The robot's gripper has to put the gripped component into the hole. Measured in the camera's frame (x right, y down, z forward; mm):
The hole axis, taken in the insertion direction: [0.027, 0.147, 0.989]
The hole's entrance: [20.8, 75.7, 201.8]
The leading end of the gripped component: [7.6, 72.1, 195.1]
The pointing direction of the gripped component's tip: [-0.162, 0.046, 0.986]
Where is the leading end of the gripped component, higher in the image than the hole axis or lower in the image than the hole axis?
Higher
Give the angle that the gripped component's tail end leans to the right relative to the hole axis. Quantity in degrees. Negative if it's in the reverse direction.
+11
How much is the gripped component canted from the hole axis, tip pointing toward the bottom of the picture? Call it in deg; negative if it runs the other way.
-6
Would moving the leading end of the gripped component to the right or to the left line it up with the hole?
Right
